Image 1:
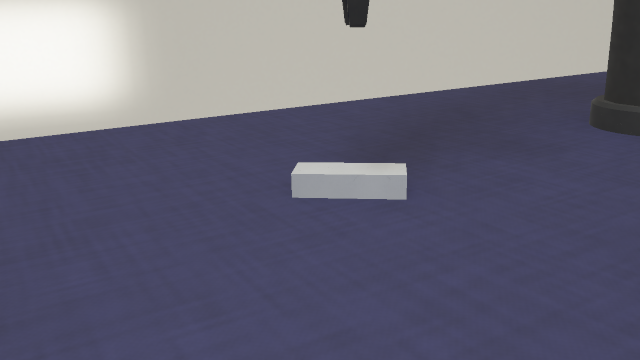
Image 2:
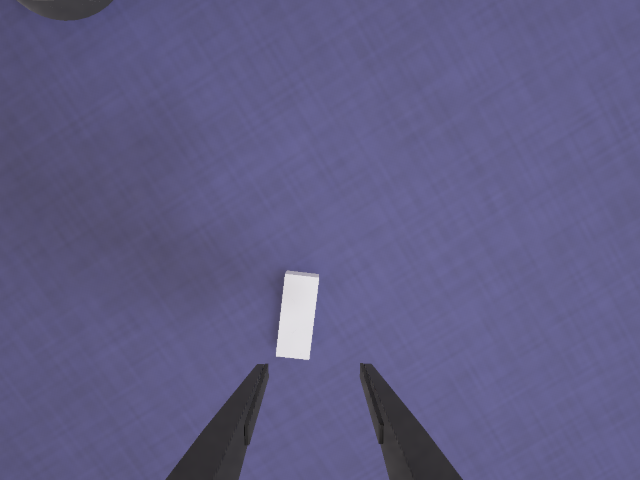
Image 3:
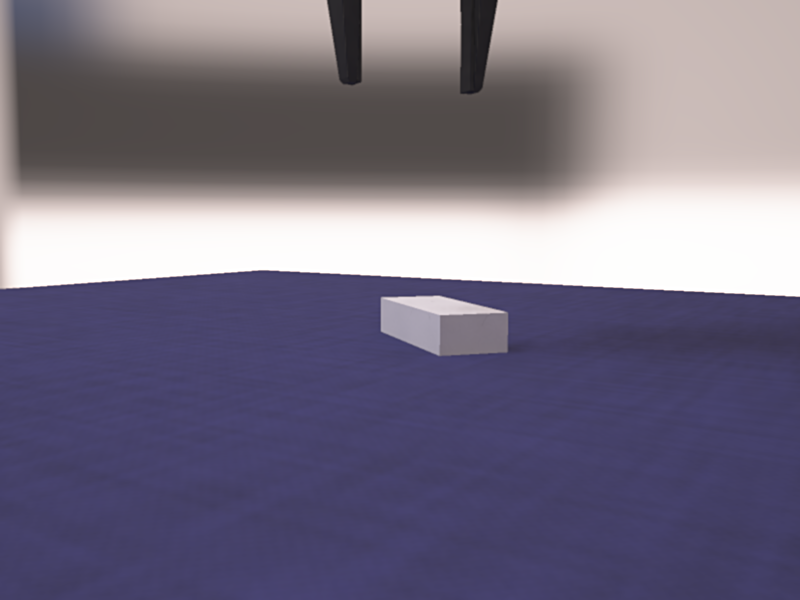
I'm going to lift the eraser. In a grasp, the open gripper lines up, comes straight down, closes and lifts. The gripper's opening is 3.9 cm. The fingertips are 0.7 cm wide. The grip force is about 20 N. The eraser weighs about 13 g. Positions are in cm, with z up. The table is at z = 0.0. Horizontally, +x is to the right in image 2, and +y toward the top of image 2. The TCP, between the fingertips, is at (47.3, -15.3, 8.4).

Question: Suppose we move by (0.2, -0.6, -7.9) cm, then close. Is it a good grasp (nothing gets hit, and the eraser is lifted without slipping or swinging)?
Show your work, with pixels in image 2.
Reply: Open fingertips: (289, 318) and (344, 318)
Their height above the table: 0.5 cm
Way in: a finger hits the eraser at (286, 326).
Answer: No.
